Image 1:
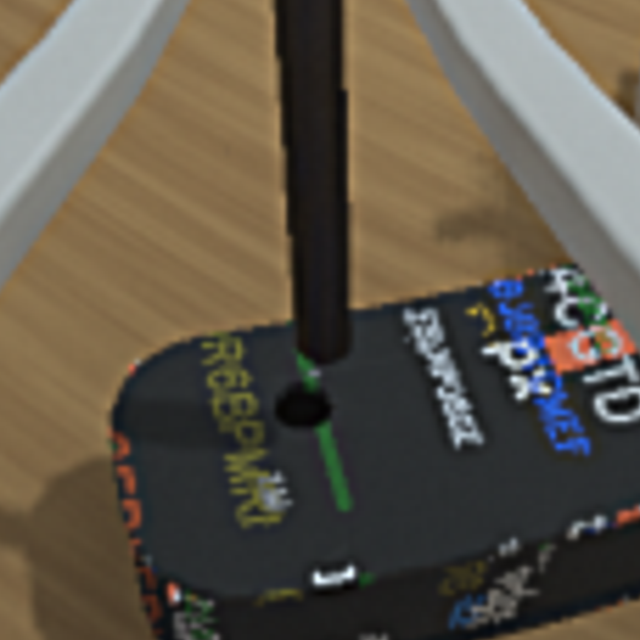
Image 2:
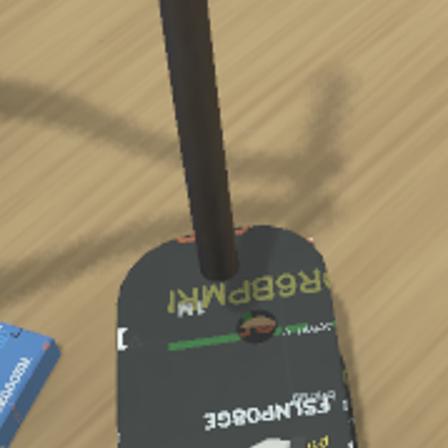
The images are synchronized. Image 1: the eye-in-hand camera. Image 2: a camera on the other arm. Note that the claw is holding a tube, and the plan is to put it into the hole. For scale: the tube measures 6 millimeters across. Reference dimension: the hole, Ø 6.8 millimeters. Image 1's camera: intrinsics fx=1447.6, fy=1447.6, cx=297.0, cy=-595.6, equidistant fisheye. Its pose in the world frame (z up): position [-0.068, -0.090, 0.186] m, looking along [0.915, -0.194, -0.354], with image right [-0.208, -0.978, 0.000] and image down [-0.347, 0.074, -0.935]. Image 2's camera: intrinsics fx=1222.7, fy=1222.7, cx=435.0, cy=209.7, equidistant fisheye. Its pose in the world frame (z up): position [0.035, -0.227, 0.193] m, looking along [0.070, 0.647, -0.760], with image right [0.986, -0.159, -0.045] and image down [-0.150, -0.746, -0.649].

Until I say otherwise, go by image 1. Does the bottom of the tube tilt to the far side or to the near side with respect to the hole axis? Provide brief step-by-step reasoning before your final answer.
Bottom at (323, 342)
30 mm back along its center line: (315, 153)
If it were straight, that would be at (327, 172)
The difference has a component of 19.7 px to the far side
At about 8.22 px/mm, that's 19.7 / 8.22 = 2.4 mm
Its back end leans asin(2.4 / 30) = 5° that way, so its bottom points to the near side
=> Near side
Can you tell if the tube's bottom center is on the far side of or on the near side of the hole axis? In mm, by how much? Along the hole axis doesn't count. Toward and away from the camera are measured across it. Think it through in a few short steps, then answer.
Image 1: bottom at (323, 342), hole at (302, 406)
Image 2: bottom at (219, 266), hole at (256, 326)
Let g be the gap along the axis, d the offset away from image 1's camera, and s the offset to the right in image 1
s ≈ 2.2 mm
In image 1 it looks 7.0 mm out along the axis: 0.49 g + 0.87 d - 0.01 s = 7.0
In image 2 it looks 10.2 mm out along the axis: 0.6 g - 0.3 d - 0.75 s = 10.2
Solving: g = 18.6 mm, d = -2.4 mm
=> 2.4 mm to the near side
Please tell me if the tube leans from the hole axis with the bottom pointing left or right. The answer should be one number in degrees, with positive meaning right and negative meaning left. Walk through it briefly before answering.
Bottom at (323, 342)
30 mm back along its center line: (315, 153)
If it were straight, that would be at (327, 172)
The difference has a component of 12.7 px left
At about 11.11 px/mm, that's 12.7 / 11.11 = 1.1 mm
Its back end leans asin(1.1 / 30) = 2° that way, so its bottom points right
=> 2
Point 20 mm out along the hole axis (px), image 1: (303, 317)
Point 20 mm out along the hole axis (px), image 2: (235, 249)
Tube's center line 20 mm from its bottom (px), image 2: (205, 174)
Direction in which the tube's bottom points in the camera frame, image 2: [-0.04, 0.67, 0.74]
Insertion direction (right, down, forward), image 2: [0.04, 0.65, 0.76]
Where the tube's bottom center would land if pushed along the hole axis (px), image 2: (240, 336)
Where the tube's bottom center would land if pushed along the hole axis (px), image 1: (321, 423)
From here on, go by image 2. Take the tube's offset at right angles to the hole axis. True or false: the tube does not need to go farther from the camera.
False
